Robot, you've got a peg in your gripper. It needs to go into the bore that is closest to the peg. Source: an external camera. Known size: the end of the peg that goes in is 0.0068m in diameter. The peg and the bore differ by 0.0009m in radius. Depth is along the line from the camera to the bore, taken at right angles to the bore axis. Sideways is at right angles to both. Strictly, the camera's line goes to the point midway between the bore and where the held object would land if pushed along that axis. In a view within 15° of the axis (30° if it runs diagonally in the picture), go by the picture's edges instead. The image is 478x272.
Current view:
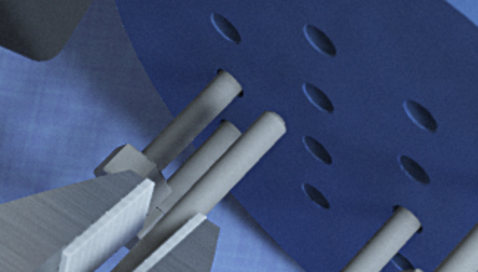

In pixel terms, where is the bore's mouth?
(318, 98)
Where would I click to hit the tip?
(277, 118)
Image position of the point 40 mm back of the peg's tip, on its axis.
(159, 241)
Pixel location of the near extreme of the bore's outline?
(323, 93)
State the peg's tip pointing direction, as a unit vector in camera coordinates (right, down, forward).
[0.65, -0.71, 0.27]
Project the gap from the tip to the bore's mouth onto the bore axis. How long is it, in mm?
8.4 mm
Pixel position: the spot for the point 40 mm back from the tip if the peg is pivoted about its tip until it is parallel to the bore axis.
(159, 240)
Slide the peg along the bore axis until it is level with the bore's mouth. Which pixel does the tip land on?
(300, 94)
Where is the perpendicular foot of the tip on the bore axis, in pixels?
(294, 123)
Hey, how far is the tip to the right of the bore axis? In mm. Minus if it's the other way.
-3.5
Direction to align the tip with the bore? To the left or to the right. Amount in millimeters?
Right, 3.5 mm
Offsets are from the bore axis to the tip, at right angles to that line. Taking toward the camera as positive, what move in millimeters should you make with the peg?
5.6 mm
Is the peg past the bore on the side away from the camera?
Yes
